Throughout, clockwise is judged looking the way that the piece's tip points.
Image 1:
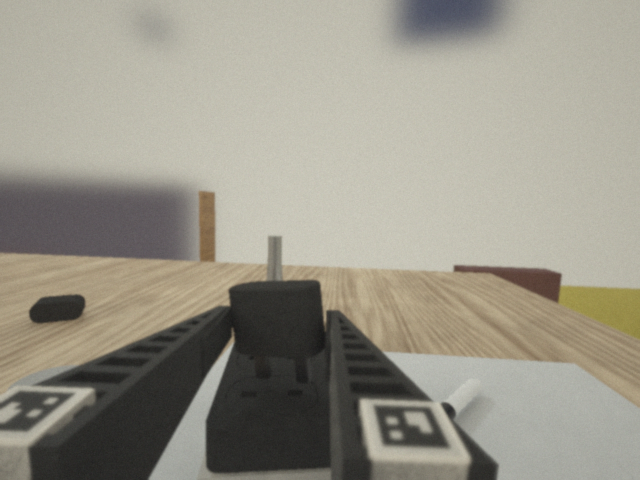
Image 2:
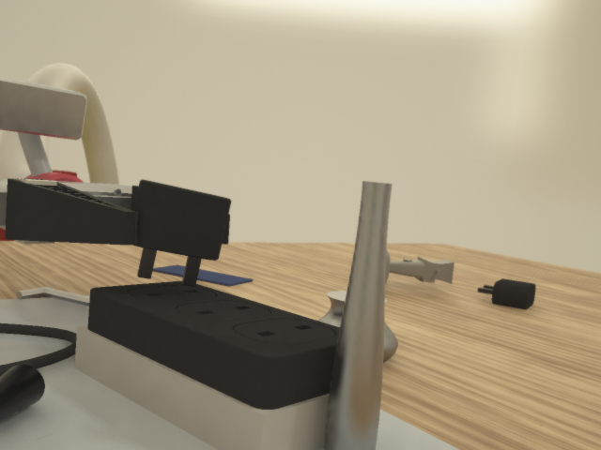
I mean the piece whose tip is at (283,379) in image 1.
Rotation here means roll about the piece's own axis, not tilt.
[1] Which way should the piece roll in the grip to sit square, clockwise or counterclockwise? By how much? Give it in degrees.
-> Counterclockwise, 22.5 deg
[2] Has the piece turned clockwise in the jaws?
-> Yes
